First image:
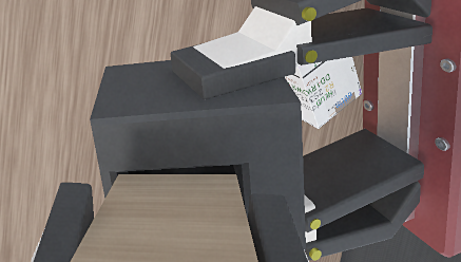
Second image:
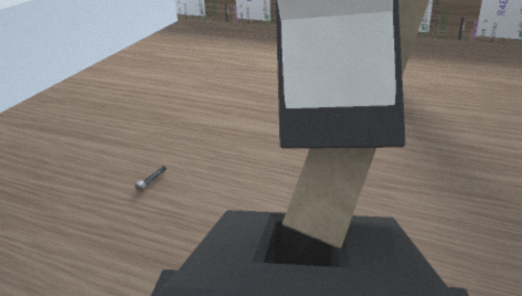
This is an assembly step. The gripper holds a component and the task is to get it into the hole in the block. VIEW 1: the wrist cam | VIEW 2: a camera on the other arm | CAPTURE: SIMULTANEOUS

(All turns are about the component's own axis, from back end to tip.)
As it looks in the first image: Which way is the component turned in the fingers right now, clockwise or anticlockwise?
Anticlockwise
